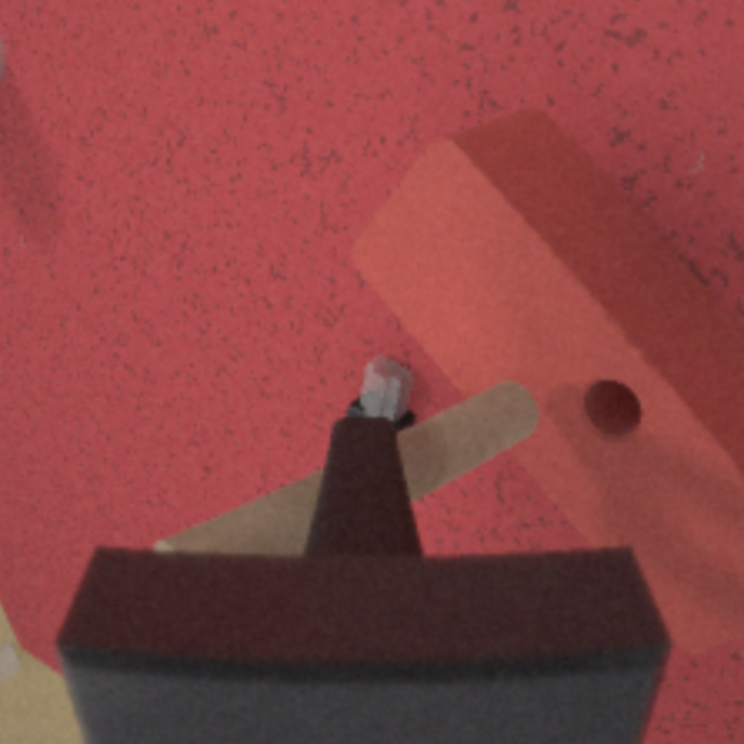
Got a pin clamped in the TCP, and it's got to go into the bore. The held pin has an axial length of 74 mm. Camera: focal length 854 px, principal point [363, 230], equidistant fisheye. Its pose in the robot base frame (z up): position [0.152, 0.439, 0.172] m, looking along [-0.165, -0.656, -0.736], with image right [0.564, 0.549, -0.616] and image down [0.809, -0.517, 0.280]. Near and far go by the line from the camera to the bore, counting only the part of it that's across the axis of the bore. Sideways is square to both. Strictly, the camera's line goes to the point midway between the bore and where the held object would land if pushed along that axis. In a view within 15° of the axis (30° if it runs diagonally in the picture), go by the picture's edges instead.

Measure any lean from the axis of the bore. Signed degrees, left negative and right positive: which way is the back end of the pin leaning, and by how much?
-10°

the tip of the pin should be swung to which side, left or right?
left

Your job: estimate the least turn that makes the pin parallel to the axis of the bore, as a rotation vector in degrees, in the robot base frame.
[-4, 9, 0]

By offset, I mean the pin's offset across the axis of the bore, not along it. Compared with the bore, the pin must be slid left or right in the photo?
Right

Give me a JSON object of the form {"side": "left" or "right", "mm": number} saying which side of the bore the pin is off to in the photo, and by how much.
{"side": "left", "mm": 13.0}

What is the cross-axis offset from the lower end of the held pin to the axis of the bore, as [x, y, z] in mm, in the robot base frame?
[11.3, 8.4, 0.0]

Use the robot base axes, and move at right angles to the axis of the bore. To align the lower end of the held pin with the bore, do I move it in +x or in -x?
+x

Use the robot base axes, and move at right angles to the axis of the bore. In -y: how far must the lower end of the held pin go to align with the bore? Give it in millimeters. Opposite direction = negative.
-8.4

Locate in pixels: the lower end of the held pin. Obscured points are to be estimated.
[517, 407]

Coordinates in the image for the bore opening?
[610, 410]

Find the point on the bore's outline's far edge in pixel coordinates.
[592, 428]

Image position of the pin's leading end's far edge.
[505, 420]

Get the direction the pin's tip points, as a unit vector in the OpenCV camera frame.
[0.73, -0.19, 0.65]

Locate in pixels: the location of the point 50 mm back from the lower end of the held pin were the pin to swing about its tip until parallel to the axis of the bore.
[347, 555]

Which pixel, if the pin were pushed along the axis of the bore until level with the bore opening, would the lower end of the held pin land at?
[547, 380]
